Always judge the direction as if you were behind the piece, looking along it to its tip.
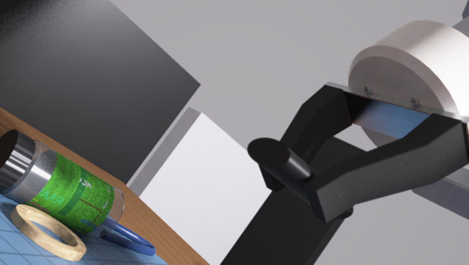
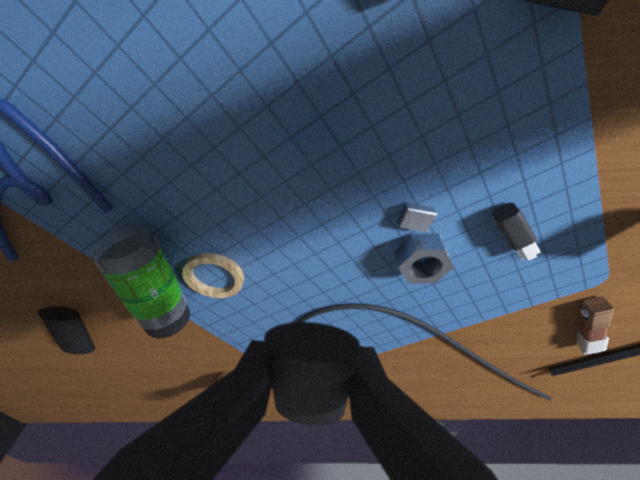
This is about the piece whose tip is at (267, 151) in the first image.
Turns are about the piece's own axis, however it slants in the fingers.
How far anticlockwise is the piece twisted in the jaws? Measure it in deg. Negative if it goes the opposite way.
-3
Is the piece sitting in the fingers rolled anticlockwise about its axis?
no
